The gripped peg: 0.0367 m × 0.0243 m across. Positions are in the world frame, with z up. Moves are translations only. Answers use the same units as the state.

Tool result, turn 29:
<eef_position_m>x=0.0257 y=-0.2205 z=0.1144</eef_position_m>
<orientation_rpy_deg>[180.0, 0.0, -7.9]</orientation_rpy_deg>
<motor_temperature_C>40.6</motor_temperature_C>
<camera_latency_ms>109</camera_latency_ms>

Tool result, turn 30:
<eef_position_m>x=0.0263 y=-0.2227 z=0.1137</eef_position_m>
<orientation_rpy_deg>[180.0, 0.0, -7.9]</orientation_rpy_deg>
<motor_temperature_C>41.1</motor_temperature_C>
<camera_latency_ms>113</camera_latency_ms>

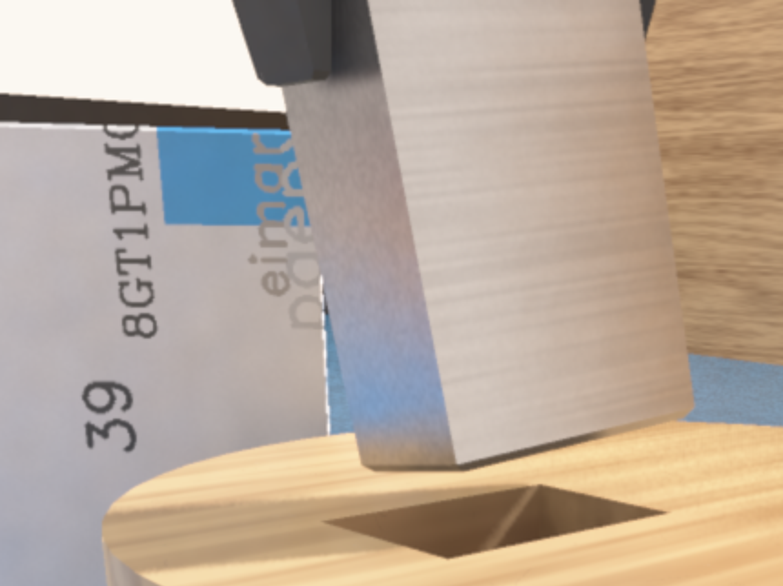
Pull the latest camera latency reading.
113 ms

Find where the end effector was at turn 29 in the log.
x=0.0257 y=-0.2205 z=0.1144

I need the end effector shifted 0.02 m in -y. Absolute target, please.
x=0.0263 y=-0.2427 z=0.1137

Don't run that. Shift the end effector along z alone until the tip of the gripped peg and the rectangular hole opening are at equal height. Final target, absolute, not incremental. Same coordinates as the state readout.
x=0.0263 y=-0.2227 z=0.1058
